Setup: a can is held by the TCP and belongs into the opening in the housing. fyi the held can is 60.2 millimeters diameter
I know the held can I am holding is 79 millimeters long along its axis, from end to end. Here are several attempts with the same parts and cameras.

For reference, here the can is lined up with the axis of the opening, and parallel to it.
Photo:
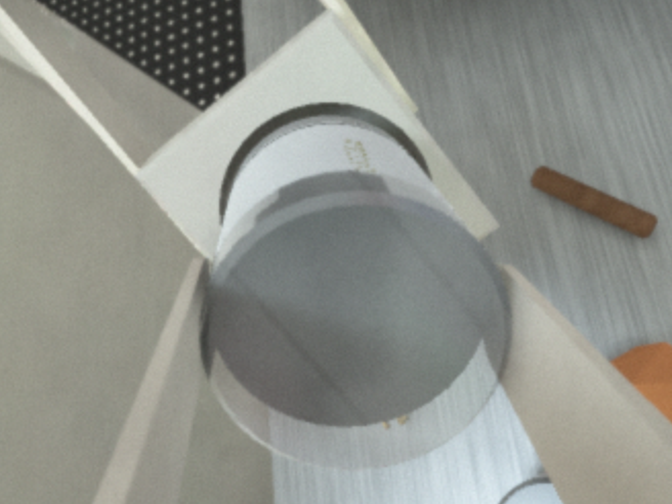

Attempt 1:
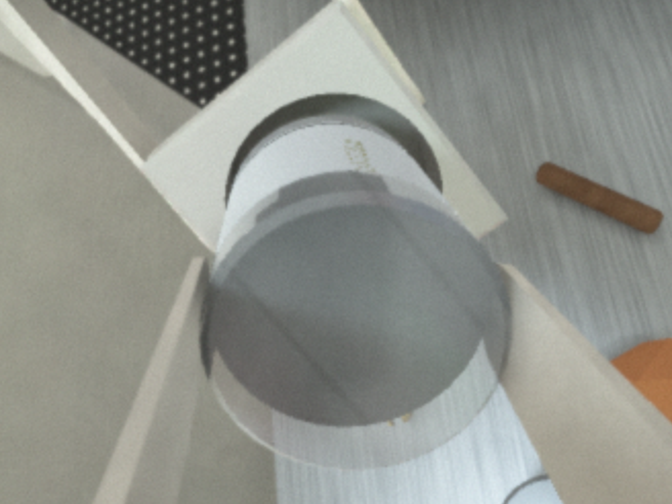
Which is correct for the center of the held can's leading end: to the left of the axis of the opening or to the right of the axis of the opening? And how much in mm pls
3 mm left

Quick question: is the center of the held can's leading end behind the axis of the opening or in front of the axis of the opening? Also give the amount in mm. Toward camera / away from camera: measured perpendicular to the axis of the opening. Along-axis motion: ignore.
2 mm behind

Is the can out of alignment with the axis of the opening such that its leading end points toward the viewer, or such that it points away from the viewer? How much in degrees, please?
0 deg
